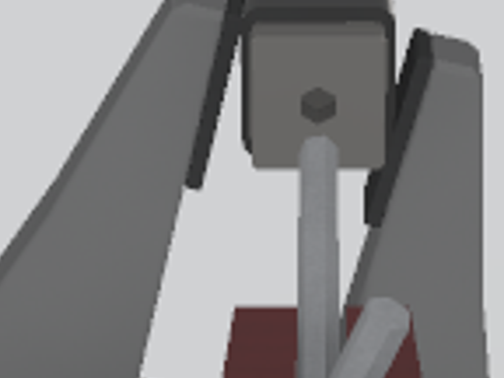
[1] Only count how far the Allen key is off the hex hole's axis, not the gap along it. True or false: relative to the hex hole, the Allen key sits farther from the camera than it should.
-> True
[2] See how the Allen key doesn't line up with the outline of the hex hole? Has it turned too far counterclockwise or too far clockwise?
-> clockwise
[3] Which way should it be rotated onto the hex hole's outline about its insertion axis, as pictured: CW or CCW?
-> CCW
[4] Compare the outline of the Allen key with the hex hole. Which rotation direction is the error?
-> Clockwise
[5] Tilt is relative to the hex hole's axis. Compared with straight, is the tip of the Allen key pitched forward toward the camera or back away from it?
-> The tip is pitched forward toward the camera.
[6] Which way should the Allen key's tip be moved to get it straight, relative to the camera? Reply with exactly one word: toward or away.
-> away
